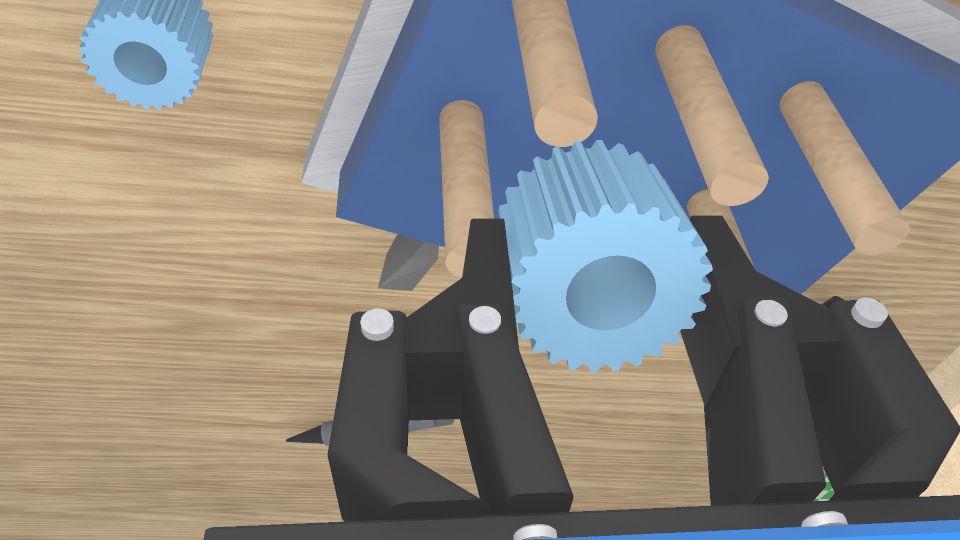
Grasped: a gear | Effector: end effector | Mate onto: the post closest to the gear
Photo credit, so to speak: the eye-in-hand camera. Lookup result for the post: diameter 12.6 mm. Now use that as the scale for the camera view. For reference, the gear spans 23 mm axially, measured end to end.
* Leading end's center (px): x=583, y=221
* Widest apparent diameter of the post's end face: 64 px
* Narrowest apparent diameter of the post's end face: 50 px
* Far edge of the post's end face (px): x=571, y=145
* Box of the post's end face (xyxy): [534, 95, 597, 146]
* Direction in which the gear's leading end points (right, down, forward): [-0.07, -0.54, 0.84]
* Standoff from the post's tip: 24.1 mm
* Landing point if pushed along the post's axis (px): x=565, y=138

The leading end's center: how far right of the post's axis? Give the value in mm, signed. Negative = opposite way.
-0.8

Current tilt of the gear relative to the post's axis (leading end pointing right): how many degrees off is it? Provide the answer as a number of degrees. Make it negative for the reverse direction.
-4

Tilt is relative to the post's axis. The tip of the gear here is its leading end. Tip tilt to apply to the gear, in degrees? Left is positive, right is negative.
-4°

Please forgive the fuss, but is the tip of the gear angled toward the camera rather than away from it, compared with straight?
No

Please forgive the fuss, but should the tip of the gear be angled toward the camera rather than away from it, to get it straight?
Yes

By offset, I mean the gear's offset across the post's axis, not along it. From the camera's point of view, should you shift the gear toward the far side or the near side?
The near side

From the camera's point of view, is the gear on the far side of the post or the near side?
The far side
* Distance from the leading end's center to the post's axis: 4.1 mm
